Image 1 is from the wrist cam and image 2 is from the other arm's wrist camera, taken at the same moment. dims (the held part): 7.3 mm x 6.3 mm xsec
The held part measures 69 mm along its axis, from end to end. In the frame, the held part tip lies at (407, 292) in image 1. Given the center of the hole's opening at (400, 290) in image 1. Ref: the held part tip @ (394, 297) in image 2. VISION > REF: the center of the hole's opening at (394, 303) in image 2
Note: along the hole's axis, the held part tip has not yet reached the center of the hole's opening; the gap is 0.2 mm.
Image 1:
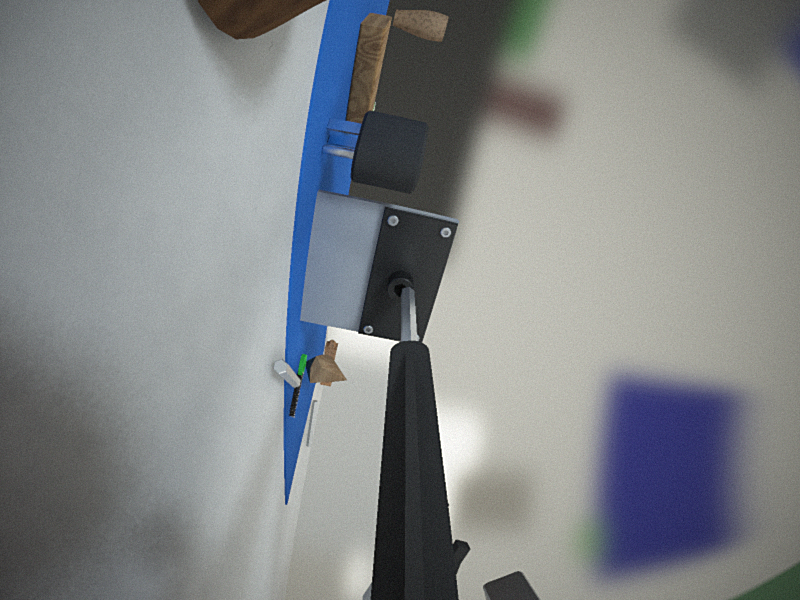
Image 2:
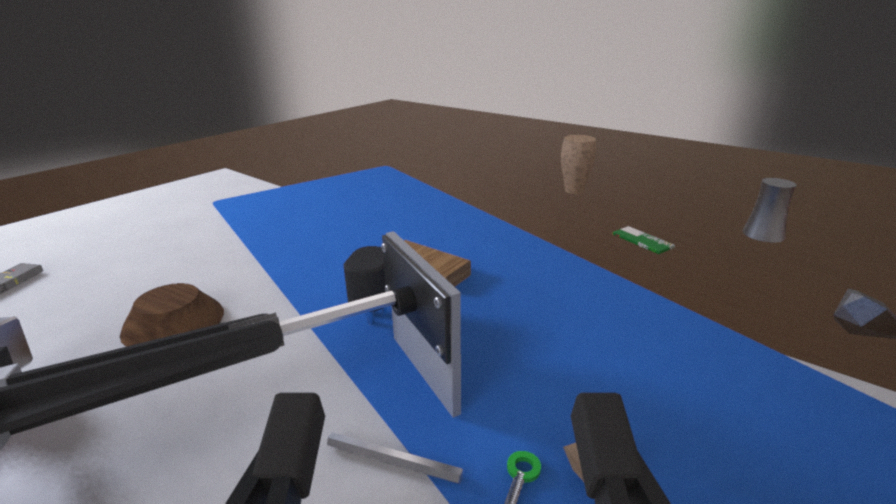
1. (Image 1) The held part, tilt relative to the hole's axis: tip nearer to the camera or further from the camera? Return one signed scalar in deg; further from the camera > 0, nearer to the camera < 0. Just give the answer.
1
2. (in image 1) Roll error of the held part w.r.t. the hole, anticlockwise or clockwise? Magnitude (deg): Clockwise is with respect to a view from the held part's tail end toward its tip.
0°
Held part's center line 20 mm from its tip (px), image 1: (408, 310)
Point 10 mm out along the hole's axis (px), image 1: (400, 299)
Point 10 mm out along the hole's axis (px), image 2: (377, 308)
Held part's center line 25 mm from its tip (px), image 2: (348, 310)
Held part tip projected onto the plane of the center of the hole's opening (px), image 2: (394, 297)
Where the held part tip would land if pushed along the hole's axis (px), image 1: (407, 292)
